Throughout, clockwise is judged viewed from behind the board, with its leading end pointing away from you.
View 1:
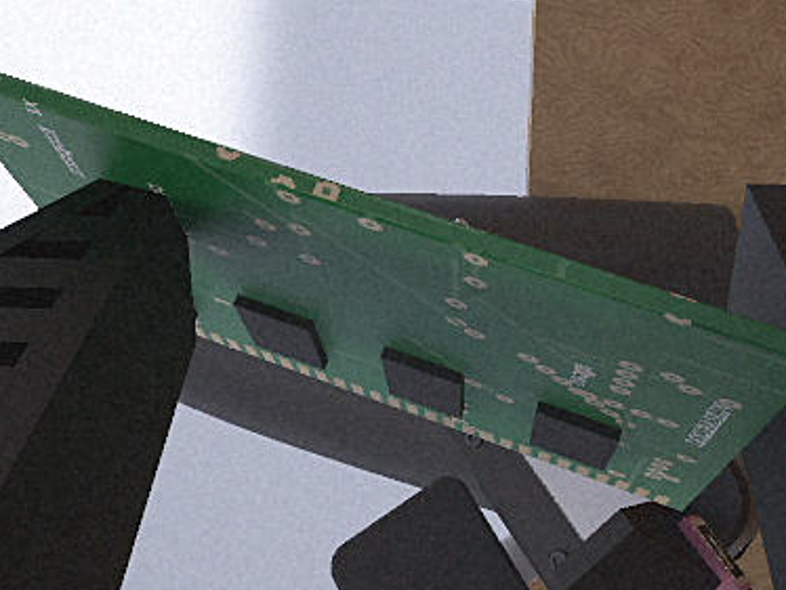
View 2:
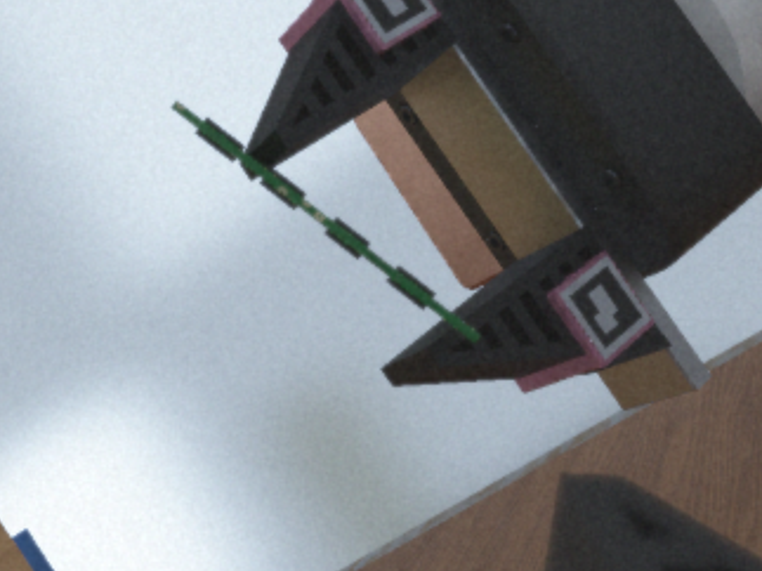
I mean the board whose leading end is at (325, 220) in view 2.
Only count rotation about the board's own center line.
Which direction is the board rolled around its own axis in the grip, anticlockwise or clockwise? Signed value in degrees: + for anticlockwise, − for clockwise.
-18

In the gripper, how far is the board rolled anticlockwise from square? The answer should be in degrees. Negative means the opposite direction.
-18

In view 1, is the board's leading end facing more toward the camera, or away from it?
Away
